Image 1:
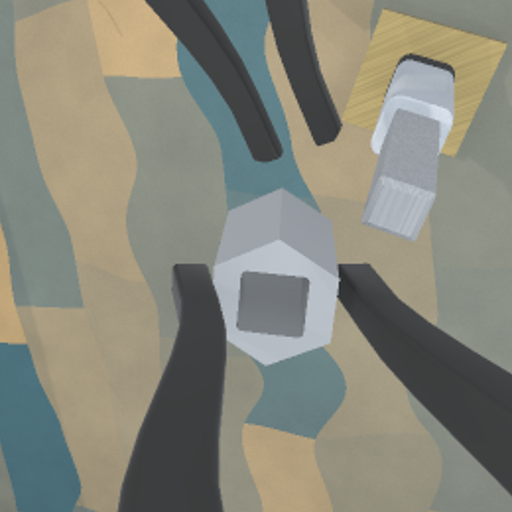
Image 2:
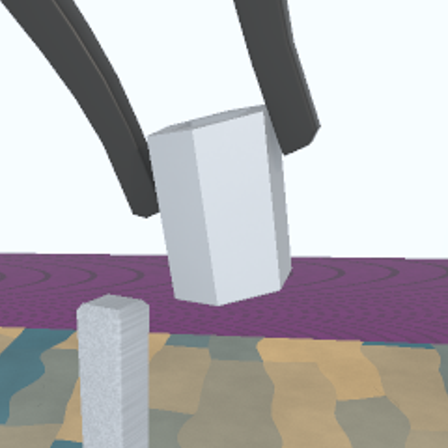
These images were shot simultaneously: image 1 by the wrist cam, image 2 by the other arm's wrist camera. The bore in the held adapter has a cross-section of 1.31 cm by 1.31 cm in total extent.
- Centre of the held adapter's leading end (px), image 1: (276, 242)
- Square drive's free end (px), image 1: (396, 211)
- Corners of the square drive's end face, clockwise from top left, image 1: (382, 183), (430, 199), (411, 239), (365, 223)
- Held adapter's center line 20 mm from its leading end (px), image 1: (274, 274)
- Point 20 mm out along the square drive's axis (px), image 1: (390, 249)
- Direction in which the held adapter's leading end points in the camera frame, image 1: [0.22, -0.34, 0.91]
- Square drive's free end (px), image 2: (112, 301)
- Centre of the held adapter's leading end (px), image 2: (233, 285)
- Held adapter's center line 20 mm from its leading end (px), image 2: (221, 195)
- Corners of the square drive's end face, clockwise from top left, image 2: (81, 303), (107, 293), (144, 299), (118, 310)
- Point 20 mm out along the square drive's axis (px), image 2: (110, 212)
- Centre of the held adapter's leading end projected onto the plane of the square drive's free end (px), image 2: (232, 298)
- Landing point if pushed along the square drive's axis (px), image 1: (279, 236)

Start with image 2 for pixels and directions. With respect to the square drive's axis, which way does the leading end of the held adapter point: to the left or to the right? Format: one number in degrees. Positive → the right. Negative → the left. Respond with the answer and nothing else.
11

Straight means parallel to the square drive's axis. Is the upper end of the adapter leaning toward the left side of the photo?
Yes

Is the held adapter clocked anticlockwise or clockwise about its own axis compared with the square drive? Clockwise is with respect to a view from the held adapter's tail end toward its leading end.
Anticlockwise

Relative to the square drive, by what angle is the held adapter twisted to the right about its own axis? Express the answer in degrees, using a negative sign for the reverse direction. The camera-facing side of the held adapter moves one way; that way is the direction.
13

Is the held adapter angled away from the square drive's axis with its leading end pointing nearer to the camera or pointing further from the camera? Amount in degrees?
Further, 2°
